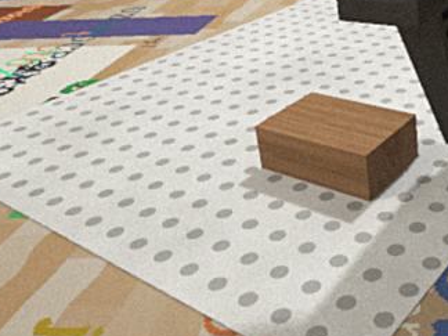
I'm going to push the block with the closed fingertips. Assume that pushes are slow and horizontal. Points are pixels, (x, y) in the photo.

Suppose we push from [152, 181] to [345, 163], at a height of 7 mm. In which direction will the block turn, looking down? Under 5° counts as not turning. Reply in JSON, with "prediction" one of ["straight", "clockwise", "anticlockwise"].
{"prediction": "anticlockwise"}
